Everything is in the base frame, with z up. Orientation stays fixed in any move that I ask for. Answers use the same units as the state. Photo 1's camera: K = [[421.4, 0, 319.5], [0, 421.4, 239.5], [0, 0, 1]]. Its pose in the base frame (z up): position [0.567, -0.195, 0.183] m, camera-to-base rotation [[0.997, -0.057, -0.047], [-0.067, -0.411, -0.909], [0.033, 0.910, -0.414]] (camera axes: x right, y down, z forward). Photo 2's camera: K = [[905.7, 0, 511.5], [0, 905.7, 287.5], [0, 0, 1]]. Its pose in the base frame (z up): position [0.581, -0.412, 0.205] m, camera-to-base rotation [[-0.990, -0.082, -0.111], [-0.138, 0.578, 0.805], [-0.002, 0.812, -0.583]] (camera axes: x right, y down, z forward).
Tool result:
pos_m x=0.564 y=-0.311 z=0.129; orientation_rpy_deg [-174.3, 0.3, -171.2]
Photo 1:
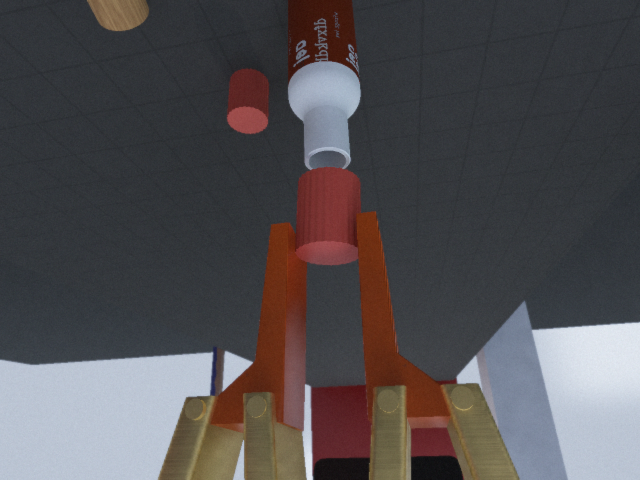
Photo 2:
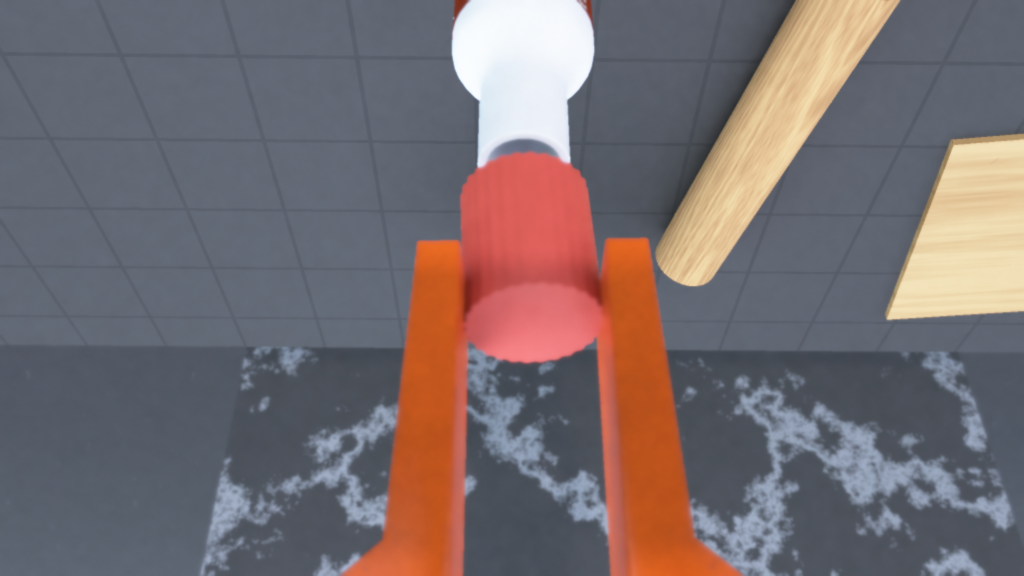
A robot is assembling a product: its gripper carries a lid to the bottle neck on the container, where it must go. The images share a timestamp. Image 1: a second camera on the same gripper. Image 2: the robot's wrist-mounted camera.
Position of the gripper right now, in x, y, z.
x=0.564 y=-0.311 z=0.129
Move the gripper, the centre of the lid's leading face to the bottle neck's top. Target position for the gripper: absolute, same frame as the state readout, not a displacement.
x=0.564 y=-0.310 z=0.121
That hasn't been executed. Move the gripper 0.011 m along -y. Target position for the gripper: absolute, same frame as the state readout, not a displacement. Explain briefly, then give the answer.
Now at x=0.564 y=-0.311 z=0.129
Move by x=0.000 y=-0.011 z=0.000
x: 0.564 + 0.000 = 0.564
y: -0.311 - 0.011 = -0.322
z: 0.129 + 0.000 = 0.129
Final answer: x=0.564 y=-0.322 z=0.129
